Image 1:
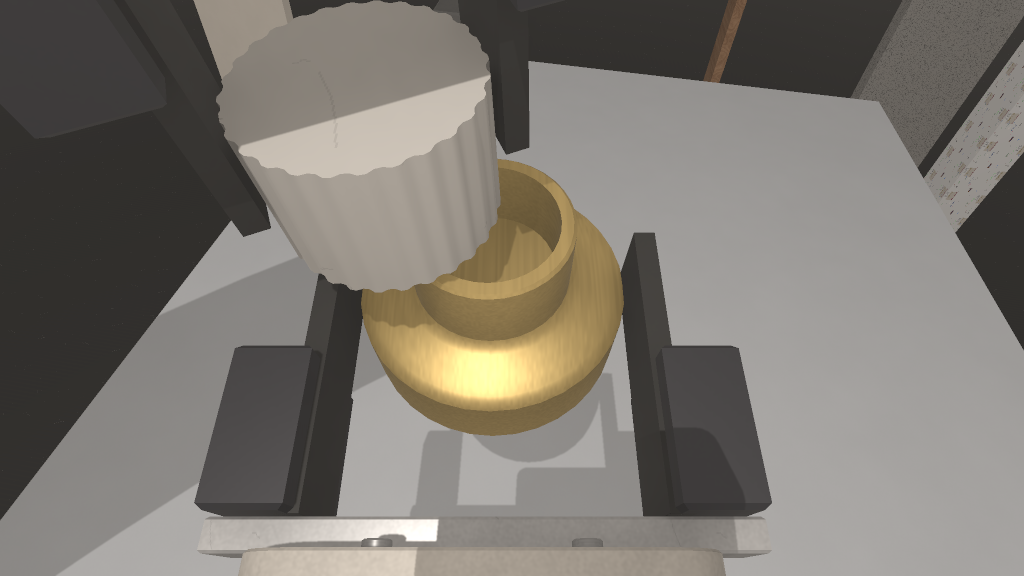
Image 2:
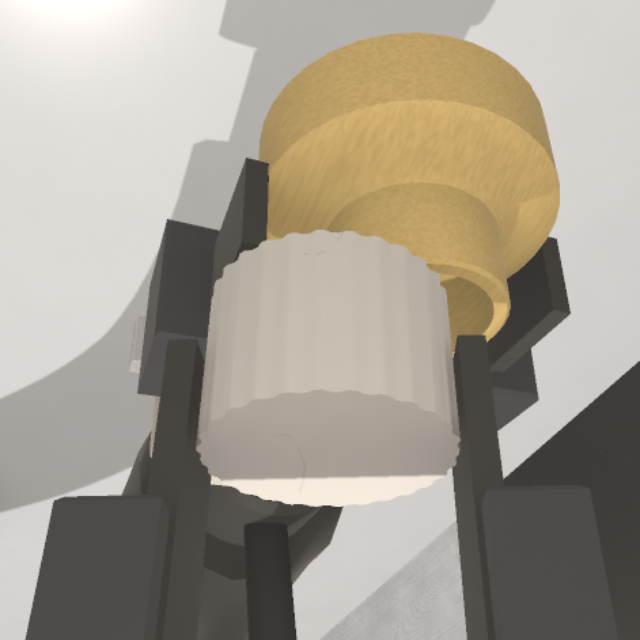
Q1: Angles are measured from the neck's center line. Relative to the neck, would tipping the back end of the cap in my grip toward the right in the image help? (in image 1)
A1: Yes
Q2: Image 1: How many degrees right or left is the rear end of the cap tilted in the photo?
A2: 2° left.
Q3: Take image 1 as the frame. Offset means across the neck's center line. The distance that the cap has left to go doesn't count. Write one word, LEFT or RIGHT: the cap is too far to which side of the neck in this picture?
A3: LEFT
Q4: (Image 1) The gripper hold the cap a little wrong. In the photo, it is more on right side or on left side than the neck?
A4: Left side
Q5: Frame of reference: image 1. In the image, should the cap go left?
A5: No
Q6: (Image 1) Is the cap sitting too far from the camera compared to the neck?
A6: Yes
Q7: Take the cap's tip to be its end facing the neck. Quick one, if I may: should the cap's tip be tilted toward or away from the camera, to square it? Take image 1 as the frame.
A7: Away
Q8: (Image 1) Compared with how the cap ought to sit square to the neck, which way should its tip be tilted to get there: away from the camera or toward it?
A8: Away from the camera
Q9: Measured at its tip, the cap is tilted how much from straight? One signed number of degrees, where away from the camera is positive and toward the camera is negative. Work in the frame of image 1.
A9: -2°
